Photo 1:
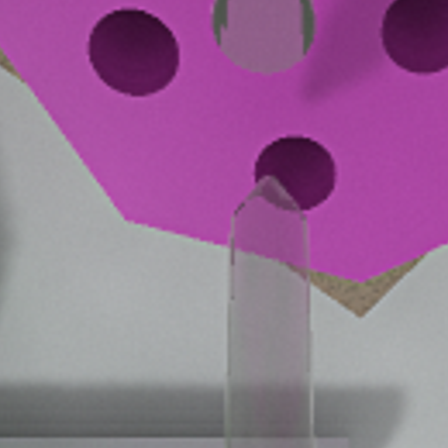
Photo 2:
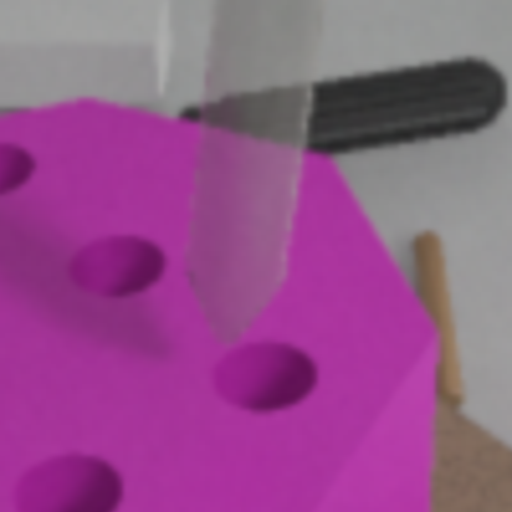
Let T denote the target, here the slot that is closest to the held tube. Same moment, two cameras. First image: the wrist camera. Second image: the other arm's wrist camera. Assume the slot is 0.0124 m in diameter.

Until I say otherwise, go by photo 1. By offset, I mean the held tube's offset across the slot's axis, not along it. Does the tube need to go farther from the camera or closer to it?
Farther from the camera, by 3.4 mm.
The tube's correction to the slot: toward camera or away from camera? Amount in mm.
Away from camera, 3.4 mm.
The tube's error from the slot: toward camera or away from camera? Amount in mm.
Toward camera, 3.4 mm.
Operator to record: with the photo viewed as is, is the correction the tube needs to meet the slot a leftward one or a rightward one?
Rightward
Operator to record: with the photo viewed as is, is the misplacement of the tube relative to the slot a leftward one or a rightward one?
Leftward
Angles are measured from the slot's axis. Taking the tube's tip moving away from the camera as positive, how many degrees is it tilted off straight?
-9°
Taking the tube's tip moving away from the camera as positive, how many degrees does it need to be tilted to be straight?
9°
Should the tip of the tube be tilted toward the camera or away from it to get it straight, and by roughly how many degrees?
Away from the camera, 9°
